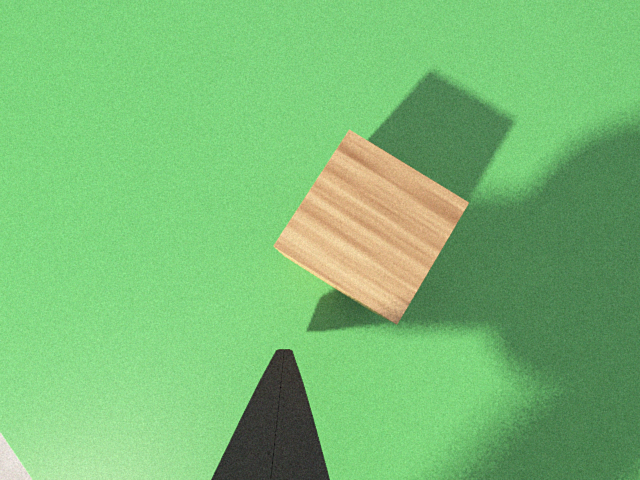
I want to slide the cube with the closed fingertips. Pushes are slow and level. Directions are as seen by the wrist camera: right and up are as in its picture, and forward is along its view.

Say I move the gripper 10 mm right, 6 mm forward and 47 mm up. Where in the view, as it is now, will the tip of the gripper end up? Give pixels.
(310, 231)

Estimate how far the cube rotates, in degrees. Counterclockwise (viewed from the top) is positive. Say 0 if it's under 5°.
-26
